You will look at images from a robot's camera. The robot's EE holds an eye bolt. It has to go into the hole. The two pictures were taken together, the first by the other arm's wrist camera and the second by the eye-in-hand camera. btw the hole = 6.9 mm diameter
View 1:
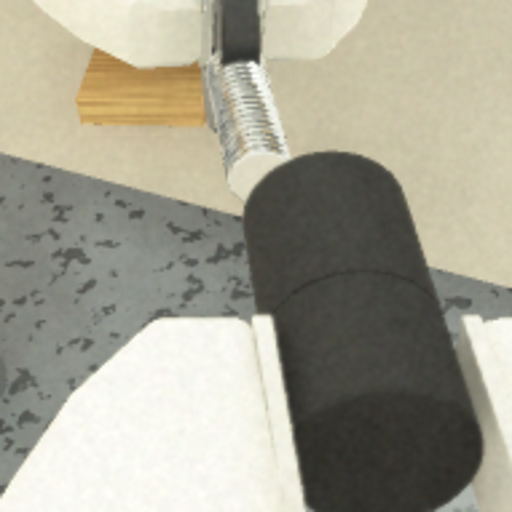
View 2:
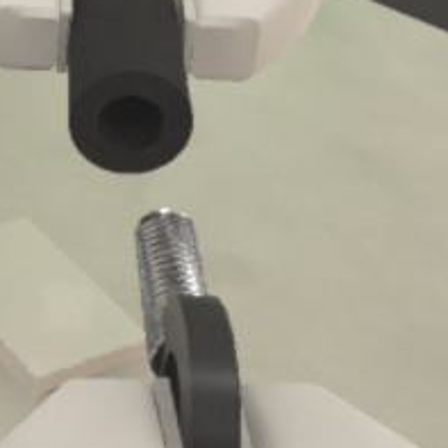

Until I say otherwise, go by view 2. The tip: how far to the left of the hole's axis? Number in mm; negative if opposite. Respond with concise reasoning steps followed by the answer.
Tip at [164, 230], hole at [130, 124]
Gap along the axis ≈ 11.0 mm
Pushed straight in, it lands at [157, 165]
Its miss has a component of 23.2 px to the right
Scale that way ≈ 9.74 px/mm
Offset = 23.2 / 9.74 = 2.4 mm
Final answer: -2.4
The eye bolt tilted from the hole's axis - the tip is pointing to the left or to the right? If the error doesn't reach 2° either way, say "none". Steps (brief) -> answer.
Tip at [164, 230]
20 mm back along its center line: [186, 384]
If it were straight, that would be at [180, 381]
The difference has a component of 5.8 px to the right
At about 12.28 px/mm, that's 5.8 / 12.28 = 0.5 mm
Its back end leans asin(0.5 / 20) = 1° that way, so its tip points to the left
Final answer: none
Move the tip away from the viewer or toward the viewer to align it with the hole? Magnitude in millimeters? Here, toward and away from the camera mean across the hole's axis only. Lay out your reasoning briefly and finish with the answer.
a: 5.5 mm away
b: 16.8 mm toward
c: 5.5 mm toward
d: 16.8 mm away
View 2: tip at [164, 230], hole at [130, 124]
View 1: tip at [261, 178], hole at [324, 216]
Let g be the gap along the axis, d the offset away from view 2's camera, and s the offset to the right in view 2
s ≈ 2.4 mm
In view 2 it looks 10.6 mm out along the axis: 0.55 g + 0.84 d - 0.01 s = 10.6
In view 1 it looks 4.2 mm out along the axis: 0.65 g - 0.68 d + 0.33 s = 4.2
Solving: g = 11.0 mm, d = 5.5 mm
Final answer: c
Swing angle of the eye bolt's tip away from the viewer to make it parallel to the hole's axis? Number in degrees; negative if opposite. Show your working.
If it were straight, the eye bolt would be seen about 38° from end-on
It's seen about 39° from end-on
Its back end leans 39 - 38 = 1° away from the viewer, so its tip points toward the viewer
Final answer: 1
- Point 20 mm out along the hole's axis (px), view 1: [289, 73]
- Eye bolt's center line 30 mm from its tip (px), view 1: [220, 4]
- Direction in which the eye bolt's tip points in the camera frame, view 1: [0.03, 0.50, -0.86]
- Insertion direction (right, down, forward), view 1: [0.00, 0.51, -0.86]
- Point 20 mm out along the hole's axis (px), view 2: [140, 247]
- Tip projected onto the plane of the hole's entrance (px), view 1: [277, 264]
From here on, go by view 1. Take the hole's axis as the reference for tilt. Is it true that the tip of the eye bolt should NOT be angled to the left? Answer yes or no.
no
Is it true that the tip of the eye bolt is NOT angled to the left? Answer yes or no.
yes
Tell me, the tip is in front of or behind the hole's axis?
Behind
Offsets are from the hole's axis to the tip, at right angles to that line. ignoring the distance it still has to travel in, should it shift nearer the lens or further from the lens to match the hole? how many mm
nearer the lens, 4.1 mm
